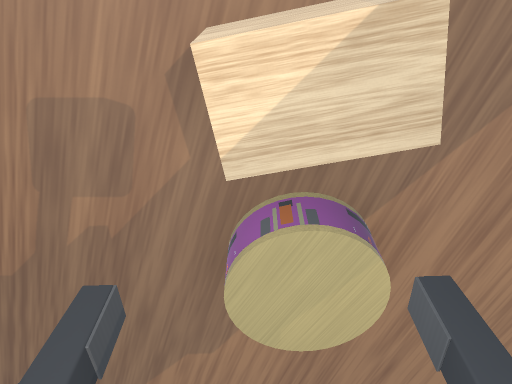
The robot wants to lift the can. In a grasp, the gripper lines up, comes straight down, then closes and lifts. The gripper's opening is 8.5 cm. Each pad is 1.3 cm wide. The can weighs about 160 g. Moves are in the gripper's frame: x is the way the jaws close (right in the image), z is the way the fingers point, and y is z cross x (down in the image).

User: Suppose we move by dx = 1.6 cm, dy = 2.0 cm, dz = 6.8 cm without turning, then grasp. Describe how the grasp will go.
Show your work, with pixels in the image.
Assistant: Open fingertips: (207, 222) and (384, 217)
Their height above the table: 2.5 cm
Way in: clear.
The fingers overlap it by 1.0 cm from their tips.
They only catch its edge, so the first finger pushes it aside.
Answer: A finger catches its edge, and pushes it aside.
